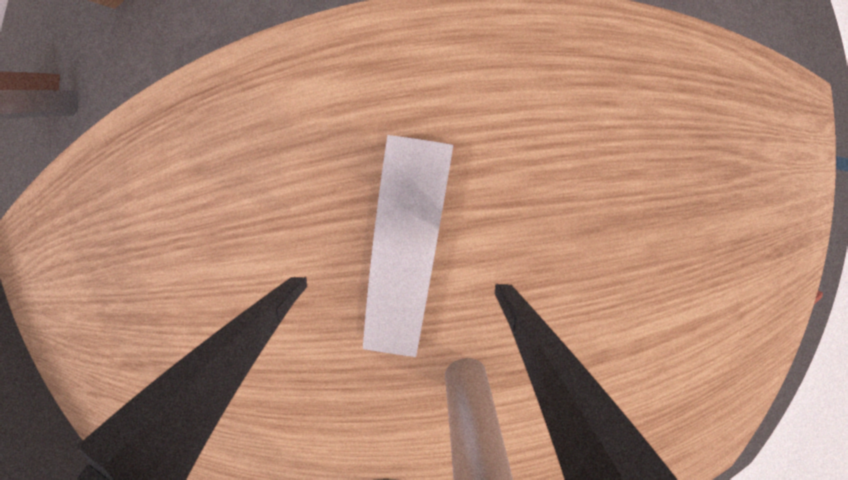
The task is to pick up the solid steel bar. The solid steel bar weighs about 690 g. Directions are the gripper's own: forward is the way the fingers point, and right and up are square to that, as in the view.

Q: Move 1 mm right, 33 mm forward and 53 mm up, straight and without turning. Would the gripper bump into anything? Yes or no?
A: No

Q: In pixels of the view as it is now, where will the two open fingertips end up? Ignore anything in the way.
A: [324, 166] and [491, 170]

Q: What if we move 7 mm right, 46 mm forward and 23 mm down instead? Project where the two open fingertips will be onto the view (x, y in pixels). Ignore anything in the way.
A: [345, 287] and [486, 292]

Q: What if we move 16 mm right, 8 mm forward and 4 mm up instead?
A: [343, 269] and [523, 274]

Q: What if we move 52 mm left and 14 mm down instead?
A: [225, 298] and [383, 311]

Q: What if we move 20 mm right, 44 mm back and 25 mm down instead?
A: [326, 387] and [555, 389]

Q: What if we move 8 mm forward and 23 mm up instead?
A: [308, 231] and [496, 236]

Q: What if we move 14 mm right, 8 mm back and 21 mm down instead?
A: [334, 330] and [520, 334]

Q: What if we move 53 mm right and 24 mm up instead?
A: [419, 236] and [602, 242]

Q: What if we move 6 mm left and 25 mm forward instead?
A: [313, 263] and [474, 268]
